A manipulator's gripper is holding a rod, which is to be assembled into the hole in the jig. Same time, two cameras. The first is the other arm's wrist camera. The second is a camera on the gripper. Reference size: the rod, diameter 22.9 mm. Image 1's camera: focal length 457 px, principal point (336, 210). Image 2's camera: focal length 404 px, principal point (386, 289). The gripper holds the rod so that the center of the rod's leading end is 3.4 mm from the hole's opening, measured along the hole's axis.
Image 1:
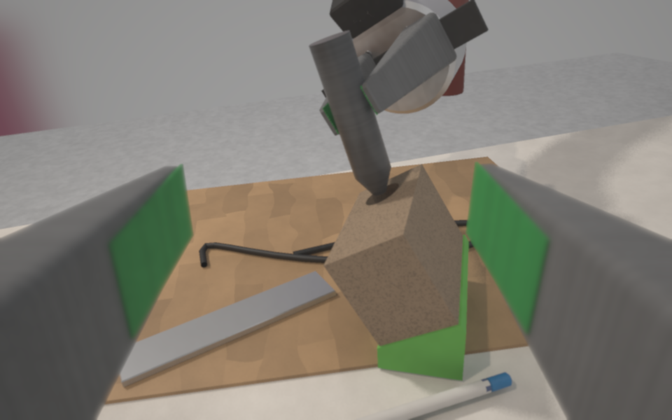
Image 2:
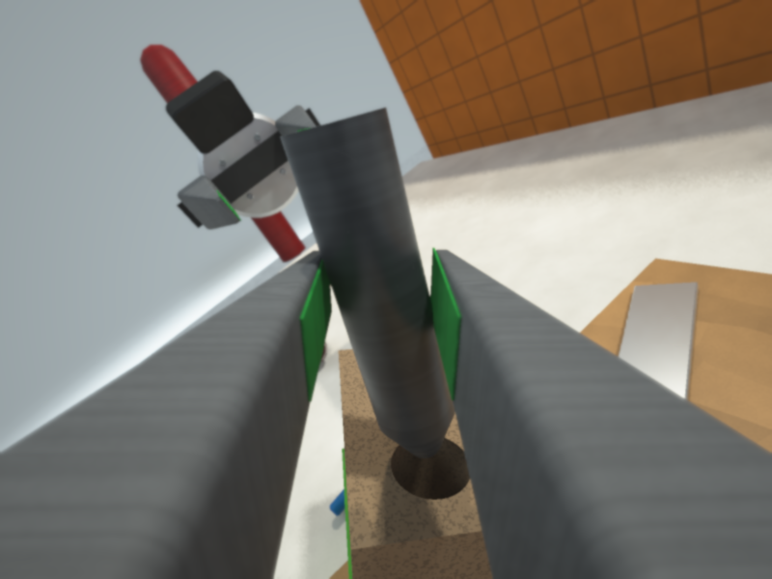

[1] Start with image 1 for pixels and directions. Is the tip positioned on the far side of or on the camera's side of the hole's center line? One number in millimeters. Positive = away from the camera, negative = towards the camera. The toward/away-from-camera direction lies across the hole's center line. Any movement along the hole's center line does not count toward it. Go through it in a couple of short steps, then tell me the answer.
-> Image 1: tip at (379, 191), hole at (382, 194)
Image 2: tip at (425, 446), hole at (430, 464)
Let g be the gap along the axis, d the offset away from image 1's camera, and s the offset to the right in image 1
s ≈ -0.8 mm
In image 1 it looks 2.1 mm out along the axis: 0.95 g + 0.31 d = 2.1
In image 2 it looks 4.9 mm out along the axis: 0.67 g - 0.58 d - 0.46 s = 4.9
Solving: g = 3.5 mm, d = -3.8 mm
=> -3.8

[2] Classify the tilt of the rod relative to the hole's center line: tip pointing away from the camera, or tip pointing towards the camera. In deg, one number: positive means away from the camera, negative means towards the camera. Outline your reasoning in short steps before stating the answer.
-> If it were straight, the rod would be seen about 73° from end-on
It's seen about 66° from end-on
Its back end leans 73 - 66 = 7° towards the camera, so its tip points away from the camera
=> +7

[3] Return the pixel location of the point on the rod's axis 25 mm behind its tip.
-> (367, 154)

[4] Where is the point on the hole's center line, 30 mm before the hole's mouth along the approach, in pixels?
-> (357, 153)

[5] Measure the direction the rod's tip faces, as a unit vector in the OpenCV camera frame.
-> [0.32, 0.85, 0.42]

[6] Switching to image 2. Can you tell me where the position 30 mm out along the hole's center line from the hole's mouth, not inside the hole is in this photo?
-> (435, 381)

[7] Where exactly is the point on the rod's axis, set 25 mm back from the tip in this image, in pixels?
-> (407, 380)

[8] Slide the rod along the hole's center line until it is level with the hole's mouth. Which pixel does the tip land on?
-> (425, 454)

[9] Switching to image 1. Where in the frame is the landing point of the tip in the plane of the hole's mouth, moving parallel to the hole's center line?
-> (382, 196)
